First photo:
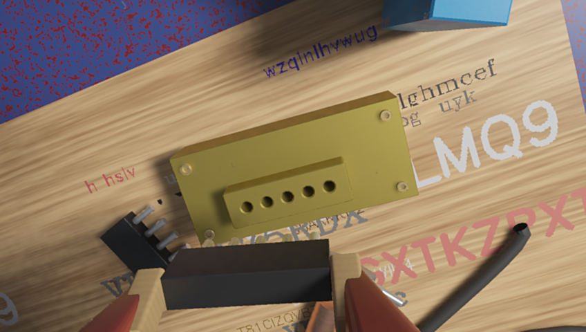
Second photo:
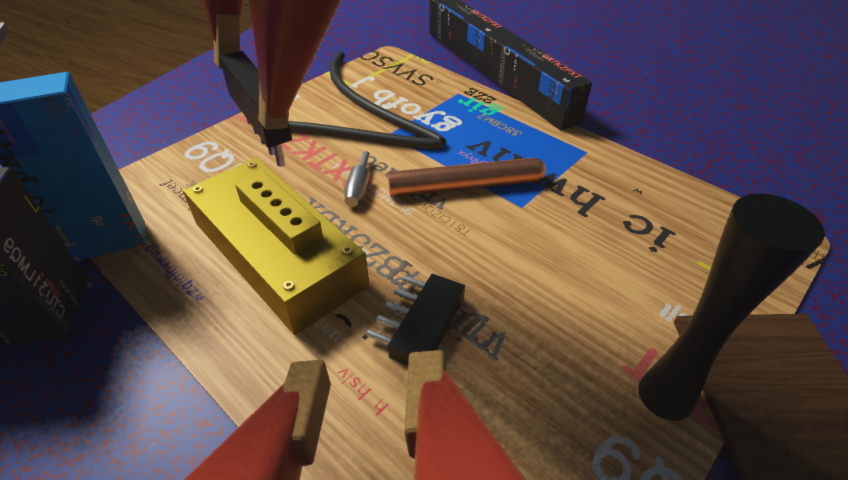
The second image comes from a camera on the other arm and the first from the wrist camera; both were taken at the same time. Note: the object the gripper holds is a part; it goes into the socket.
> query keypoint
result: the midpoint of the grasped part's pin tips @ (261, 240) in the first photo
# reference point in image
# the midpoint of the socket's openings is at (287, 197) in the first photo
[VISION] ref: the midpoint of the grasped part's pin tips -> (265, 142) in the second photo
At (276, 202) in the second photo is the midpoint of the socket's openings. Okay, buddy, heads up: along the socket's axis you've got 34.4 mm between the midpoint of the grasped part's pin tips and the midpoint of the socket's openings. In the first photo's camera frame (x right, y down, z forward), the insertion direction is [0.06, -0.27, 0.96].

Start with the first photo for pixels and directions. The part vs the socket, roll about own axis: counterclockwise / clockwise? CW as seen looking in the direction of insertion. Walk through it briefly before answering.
Across its leading end, its midline runs from (204, 244) to (319, 236)
Matched to the socket, that would run from (206, 253) to (317, 226)
So it's rolled about 10° clockwise
Answer: clockwise
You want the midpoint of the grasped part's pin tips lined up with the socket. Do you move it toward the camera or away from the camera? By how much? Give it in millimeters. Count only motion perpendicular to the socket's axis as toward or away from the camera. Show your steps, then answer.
The first photo: leading end at (261, 240), socket at (287, 197)
The second photo: leading end at (265, 142), socket at (276, 202)
Let g be the gap along the axis, d the offset away from the first photo's camera, and s the offset to the right in the first photo
s ≈ -5.0 mm
In the first photo it looks 14.1 mm out along the axis: 0.35 g + 0.94 d + 0.04 s = 14.1
In the second photo it looks 23.2 mm out along the axis: 0.77 g - 0.08 d + 0.63 s = 23.2
Solving: g = 34.5 mm, d = 2.4 mm
Answer: toward, 2.4 mm
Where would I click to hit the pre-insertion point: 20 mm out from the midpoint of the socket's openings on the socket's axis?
(283, 218)
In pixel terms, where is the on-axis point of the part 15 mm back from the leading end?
(253, 264)
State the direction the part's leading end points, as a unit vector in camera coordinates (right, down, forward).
[0.07, -0.28, 0.96]
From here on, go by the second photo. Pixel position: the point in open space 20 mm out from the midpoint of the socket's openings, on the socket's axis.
(266, 165)
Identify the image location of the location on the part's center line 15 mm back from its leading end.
(257, 107)
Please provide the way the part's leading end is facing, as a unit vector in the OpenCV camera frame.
[-0.01, 0.70, 0.72]
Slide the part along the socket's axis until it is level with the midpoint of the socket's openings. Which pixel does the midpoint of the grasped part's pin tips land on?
(282, 209)
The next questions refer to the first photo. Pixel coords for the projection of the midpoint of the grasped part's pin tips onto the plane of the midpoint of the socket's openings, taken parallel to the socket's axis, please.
(272, 200)
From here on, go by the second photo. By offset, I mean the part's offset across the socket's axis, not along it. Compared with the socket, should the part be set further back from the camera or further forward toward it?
Further back
